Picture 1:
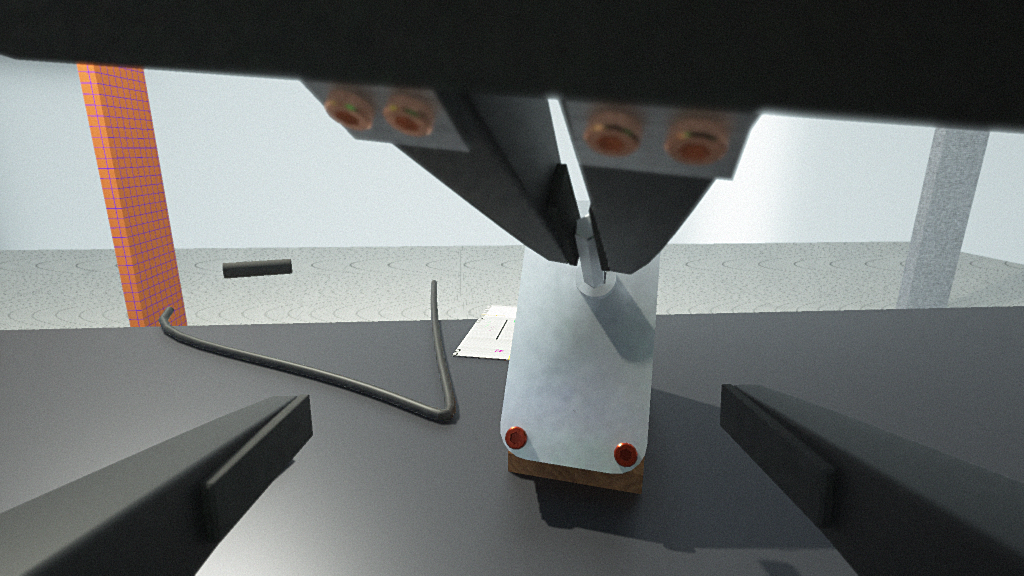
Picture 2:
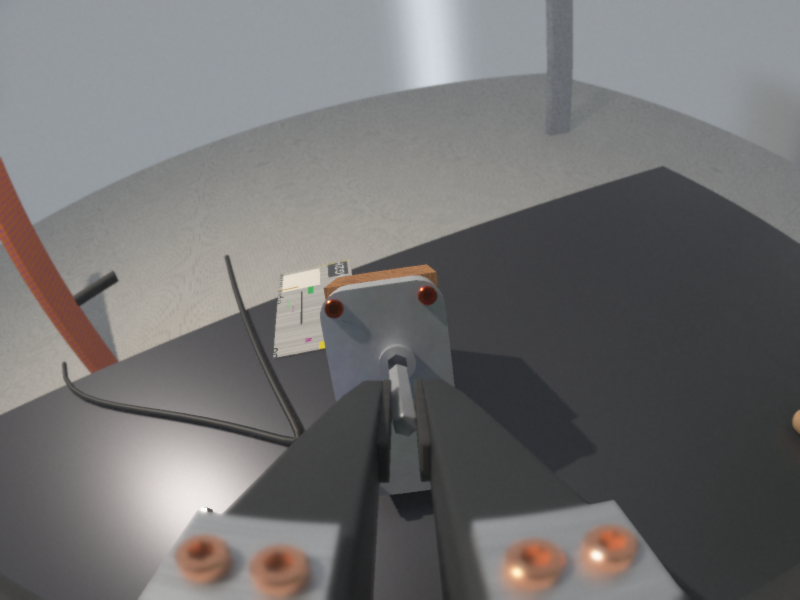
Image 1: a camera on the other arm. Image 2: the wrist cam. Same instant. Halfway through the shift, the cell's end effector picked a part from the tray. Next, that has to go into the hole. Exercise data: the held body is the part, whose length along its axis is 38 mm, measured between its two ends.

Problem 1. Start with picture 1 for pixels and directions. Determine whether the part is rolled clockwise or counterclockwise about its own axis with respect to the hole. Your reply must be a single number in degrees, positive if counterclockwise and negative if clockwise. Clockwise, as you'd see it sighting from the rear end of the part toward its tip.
+4

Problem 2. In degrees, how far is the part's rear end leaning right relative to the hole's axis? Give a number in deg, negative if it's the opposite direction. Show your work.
Tip at [594, 276]
30 mm back along its center line: [589, 239]
If it were straight, that would be at [586, 239]
The difference has a component of 3.0 px right
At about 4.29 px/mm, that's 3.0 / 4.29 = 0.7 mm
Its rear end leans asin(0.7 / 30) = 1° that way, so its tip points left
Answer: +1

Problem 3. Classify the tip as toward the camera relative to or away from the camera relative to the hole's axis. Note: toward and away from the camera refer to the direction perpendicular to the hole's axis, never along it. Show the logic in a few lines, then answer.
Picture 1: tip at [594, 276], hole at [595, 277]
Picture 2: tip at [398, 372], hole at [397, 364]
Let g be the gap along the axis, d the offset away from picture 1's camera, and s the offset to the right in picture 1
s ≈ -0.4 mm
In picture 1 it looks 0.1 mm out along the axis: 0.3 g + 0.95 d = 0.1
In picture 2 it looks 2.8 mm out along the axis: 0.32 g - 0.88 d - 0.35 s = 2.8
Solving: g = 4.6 mm, d = -1.3 mm
Answer: toward

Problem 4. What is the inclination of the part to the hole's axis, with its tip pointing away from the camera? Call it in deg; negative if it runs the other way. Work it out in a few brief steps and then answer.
Tip at [594, 276]
30 mm back along its center line: [589, 239]
If it were straight, that would be at [586, 239]
The difference has a component of 1.0 px toward the camera
At about 3.93 px/mm, that's 1.0 / 3.93 = 0.3 mm
Its rear end leans asin(0.3 / 30) = 1° that way, so its tip points away from the camera
Answer: +1

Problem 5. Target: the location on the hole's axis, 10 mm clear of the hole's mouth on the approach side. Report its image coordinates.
[593, 266]

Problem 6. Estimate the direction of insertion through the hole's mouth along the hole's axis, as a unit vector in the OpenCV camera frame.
[0.22, 0.28, 0.94]

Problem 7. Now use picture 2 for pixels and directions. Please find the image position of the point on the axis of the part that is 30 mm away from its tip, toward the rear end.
[403, 412]

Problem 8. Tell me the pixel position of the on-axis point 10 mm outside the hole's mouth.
[398, 374]

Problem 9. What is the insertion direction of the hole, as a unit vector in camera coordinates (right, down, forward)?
[-0.02, -0.16, 0.99]

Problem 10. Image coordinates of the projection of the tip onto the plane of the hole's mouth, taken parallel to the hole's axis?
[398, 368]

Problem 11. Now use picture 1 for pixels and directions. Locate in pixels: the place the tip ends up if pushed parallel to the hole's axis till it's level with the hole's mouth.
[595, 281]

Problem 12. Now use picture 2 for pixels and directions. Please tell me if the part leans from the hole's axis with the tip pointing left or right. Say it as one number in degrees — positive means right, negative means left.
-1
